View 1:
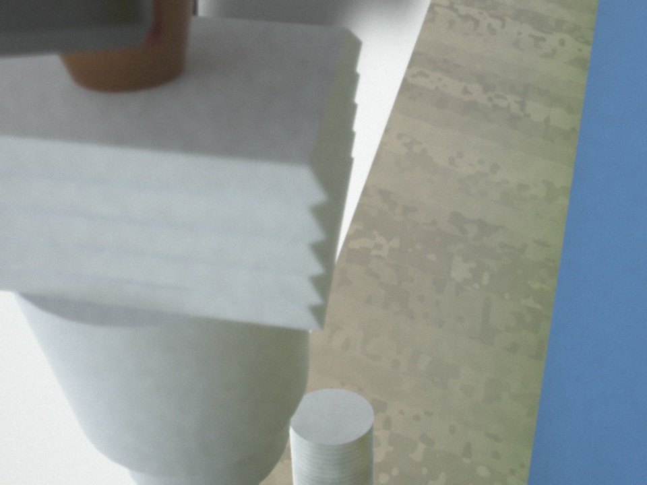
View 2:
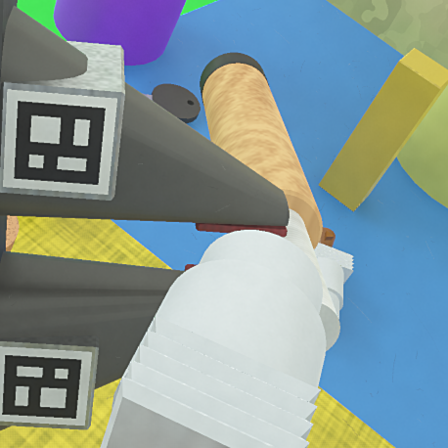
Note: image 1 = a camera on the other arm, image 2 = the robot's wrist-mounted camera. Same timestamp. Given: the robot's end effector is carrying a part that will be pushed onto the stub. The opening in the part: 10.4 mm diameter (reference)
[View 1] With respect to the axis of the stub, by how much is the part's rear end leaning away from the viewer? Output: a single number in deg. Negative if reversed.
-20
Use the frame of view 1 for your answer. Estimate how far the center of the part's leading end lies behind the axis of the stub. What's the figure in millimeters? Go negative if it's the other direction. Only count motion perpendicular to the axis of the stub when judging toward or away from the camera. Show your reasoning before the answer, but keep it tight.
View 1: leading end at [207, 425], stub at [331, 414]
View 2: leading end at [259, 283], stub at [305, 330]
Let g be the gap along the axis, d the offset away from view 1's camera, and s the offset to the right in view 1
s ≈ -13.0 mm
In view 1 it looks -0.6 mm out along the axis: 0.77 g + 0.63 d + 0.08 s = -0.6
In view 2 it looks -3.9 mm across the axis (right is positive): 0.96 d - 0.28 s = -3.9
Solving: g = 7.0 mm, d = -7.9 mm
So: -7.9
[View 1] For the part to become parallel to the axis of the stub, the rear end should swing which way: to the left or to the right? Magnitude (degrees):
Left, 1 degree
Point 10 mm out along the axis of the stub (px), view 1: [328, 341]
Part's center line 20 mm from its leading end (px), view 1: [176, 281]
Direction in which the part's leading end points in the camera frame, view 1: [-0.02, 0.74, 0.67]
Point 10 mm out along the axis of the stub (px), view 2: [319, 379]
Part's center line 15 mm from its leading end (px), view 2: [231, 359]
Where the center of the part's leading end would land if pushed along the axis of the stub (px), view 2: [252, 253]
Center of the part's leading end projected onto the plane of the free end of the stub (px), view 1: [215, 479]
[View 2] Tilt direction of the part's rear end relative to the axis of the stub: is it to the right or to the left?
Left
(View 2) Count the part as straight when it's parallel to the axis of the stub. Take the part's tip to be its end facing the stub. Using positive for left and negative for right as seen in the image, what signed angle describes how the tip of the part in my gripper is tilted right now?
-20°
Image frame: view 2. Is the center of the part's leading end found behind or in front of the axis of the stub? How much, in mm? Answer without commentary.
In front, 14.6 mm
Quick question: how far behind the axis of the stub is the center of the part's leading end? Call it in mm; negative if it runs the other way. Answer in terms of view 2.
-14.6
